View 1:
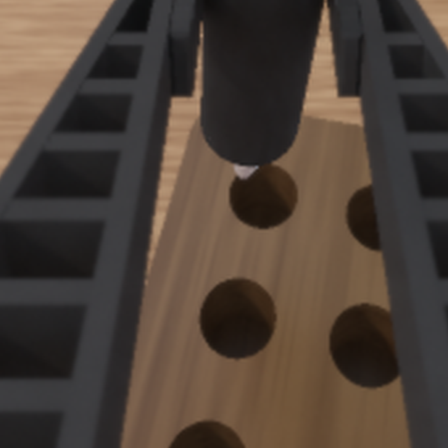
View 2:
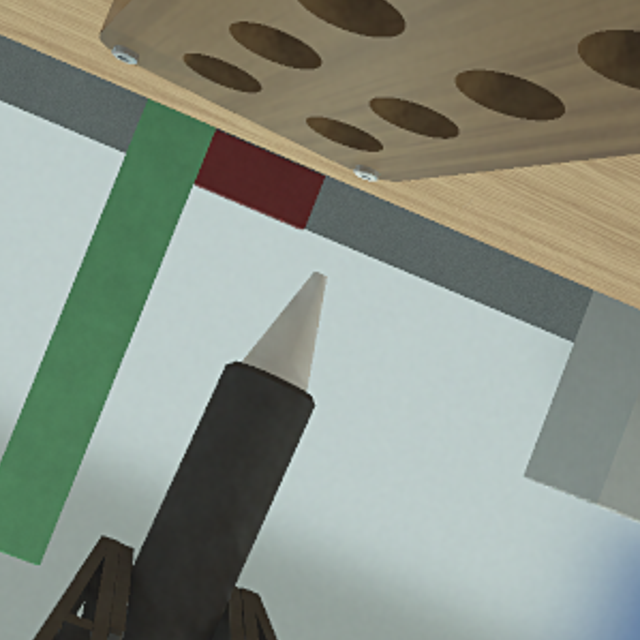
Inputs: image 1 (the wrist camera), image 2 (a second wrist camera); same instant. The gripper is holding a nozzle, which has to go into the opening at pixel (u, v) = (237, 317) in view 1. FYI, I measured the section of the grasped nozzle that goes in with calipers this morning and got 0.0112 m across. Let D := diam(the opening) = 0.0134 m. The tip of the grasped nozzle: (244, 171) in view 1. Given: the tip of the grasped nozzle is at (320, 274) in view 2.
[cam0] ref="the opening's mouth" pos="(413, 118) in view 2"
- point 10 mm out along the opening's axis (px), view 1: (236, 293)
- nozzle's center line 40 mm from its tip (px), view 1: (258, 44)
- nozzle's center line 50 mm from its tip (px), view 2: (183, 576)
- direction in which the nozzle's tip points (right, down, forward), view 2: [0.42, -0.90, 0.13]
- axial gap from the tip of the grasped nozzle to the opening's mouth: 23.8 mm
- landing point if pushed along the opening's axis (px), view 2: (376, 133)
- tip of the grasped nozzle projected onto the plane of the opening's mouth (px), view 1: (246, 236)
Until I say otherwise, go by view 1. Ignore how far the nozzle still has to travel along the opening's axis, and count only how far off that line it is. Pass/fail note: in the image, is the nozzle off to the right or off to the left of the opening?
Off to the right
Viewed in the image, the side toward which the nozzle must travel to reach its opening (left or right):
Left
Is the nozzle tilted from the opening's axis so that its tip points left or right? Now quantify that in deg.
left, 4°
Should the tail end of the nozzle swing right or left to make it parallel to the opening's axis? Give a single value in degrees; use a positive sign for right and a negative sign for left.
-4
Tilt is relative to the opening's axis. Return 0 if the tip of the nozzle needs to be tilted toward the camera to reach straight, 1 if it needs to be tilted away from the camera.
0
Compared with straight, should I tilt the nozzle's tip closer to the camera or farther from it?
Closer to the camera.
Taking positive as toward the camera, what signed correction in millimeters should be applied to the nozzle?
+14.2 mm
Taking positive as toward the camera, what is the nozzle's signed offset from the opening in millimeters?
-14.2 mm
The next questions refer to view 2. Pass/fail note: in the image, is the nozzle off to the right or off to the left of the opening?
Off to the left
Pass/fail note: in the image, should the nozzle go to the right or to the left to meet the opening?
To the right
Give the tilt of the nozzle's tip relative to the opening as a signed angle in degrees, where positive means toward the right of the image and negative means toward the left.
+3°
